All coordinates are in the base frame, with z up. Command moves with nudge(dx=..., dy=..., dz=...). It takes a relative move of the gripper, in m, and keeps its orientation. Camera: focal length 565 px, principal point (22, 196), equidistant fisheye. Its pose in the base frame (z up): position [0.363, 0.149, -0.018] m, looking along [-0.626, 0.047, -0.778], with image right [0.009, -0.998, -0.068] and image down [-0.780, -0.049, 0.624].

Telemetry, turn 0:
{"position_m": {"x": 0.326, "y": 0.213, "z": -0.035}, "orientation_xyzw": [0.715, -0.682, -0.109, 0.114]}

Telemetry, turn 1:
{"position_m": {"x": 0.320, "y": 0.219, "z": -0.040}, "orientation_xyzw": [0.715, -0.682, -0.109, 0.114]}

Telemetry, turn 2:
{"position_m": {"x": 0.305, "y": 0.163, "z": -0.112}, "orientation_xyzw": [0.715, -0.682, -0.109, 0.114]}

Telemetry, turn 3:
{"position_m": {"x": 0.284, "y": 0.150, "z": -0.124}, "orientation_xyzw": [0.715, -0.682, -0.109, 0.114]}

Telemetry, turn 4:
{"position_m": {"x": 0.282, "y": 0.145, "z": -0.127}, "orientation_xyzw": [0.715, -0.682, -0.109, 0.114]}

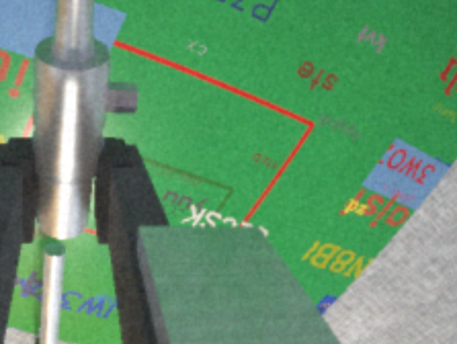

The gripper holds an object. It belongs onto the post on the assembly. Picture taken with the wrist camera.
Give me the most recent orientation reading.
[0.715, -0.682, -0.109, 0.114]
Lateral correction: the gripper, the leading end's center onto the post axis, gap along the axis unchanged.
nudge(dx=0.000, dy=0.001, dz=-0.002)
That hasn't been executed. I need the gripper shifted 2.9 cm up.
nudge(dx=0.000, dy=0.000, dz=0.029)
